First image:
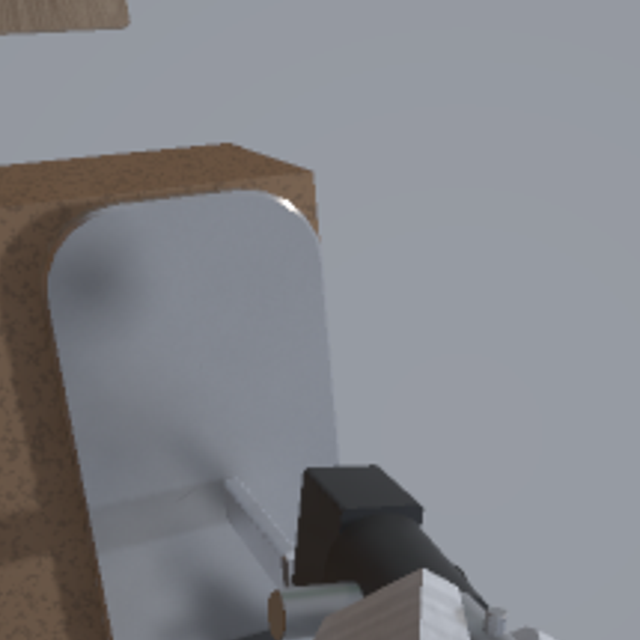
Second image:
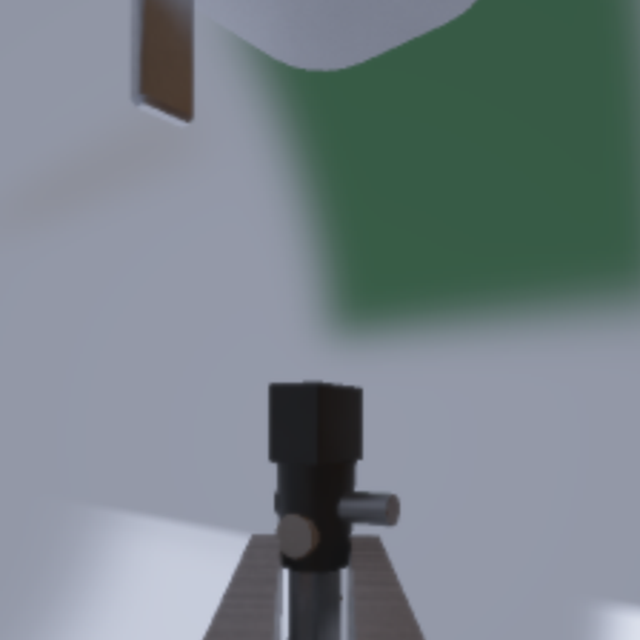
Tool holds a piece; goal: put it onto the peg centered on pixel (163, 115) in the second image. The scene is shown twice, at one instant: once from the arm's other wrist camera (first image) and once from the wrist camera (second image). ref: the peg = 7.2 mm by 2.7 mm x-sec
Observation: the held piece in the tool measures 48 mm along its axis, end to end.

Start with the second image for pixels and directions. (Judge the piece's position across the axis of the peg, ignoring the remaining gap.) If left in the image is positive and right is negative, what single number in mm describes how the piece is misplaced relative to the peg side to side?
-18.8 mm
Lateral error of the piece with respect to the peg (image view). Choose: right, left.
Right
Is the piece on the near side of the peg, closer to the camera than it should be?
No
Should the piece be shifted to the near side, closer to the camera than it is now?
Yes
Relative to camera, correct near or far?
Near
